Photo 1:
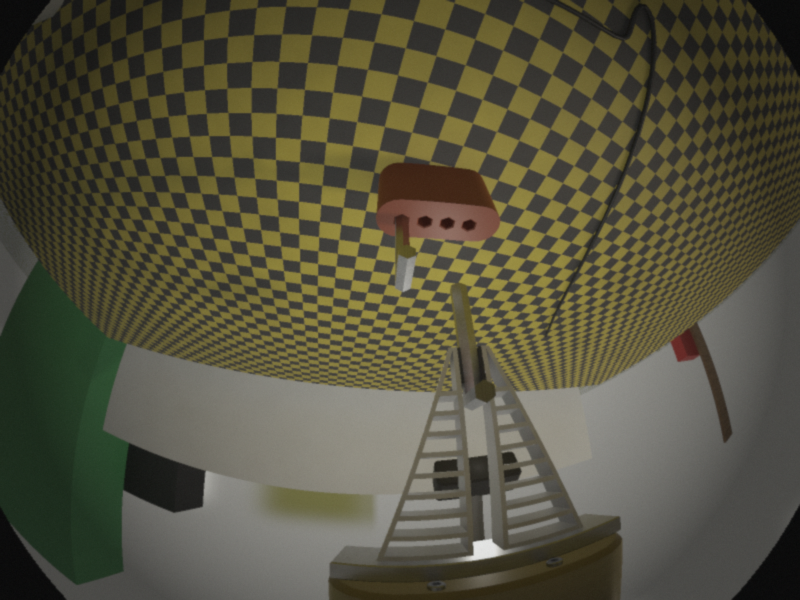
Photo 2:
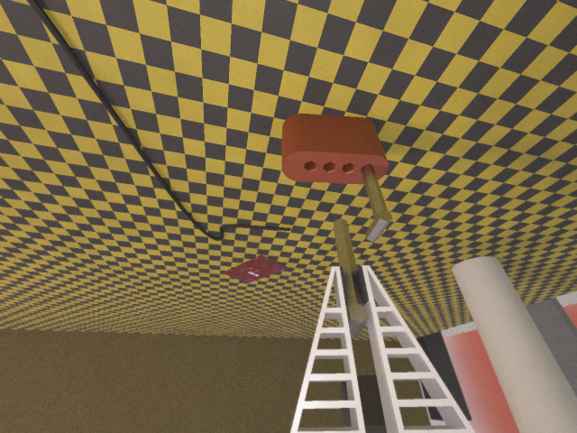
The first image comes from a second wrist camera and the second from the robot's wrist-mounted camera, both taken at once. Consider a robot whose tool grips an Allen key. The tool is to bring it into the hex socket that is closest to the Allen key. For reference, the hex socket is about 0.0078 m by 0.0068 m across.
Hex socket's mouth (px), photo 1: [447, 223]
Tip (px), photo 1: [457, 286]
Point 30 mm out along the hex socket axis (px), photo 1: [455, 267]
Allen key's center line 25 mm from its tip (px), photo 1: [466, 342]
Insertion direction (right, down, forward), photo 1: [-0.01, -0.80, 0.59]
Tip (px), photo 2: [339, 222]
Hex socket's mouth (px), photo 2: [329, 167]
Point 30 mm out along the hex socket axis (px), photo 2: [335, 205]
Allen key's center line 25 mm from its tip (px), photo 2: [347, 265]
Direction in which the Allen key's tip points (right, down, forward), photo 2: [0.01, -0.74, 0.67]
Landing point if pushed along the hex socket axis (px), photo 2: [330, 167]
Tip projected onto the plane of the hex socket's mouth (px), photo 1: [446, 223]
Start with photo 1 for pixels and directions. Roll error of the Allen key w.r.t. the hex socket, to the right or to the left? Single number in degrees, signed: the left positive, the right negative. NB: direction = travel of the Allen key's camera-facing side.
6
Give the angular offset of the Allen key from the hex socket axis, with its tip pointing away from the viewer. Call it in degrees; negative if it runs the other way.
-6
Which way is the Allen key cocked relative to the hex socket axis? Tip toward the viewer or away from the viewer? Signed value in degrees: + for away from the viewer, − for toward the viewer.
-6
